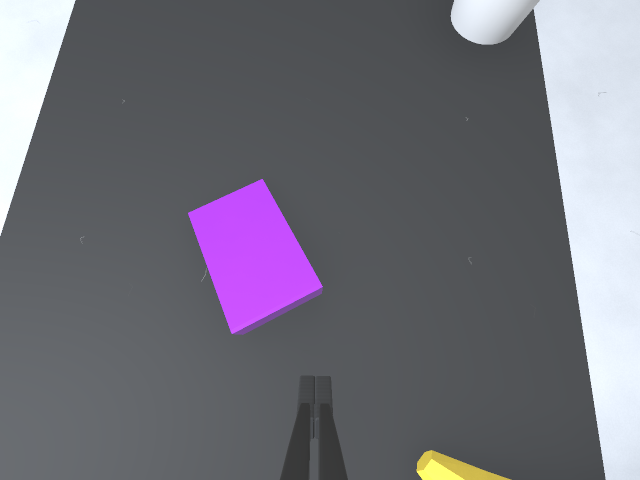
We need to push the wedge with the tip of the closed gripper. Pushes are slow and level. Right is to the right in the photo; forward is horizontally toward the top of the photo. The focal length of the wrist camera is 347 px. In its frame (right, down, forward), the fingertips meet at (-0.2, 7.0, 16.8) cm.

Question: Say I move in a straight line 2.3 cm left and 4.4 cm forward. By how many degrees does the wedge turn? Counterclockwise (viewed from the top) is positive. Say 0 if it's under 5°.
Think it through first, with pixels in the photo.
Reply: The push goes from (315, 384) to (271, 293).
In the photo, it goes mostly up.
The center of mass is at (258, 265). Projected to the push's height, it's at (255, 261).
The push's line passes through the center of mass.
Pushing up, through the center of mass, slides it with almost no turn.
Answer: 0

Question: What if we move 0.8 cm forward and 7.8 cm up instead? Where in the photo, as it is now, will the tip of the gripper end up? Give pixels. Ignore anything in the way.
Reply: (314, 390)

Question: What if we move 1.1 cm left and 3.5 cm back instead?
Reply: (289, 467)

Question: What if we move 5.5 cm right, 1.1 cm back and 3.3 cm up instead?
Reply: (458, 426)
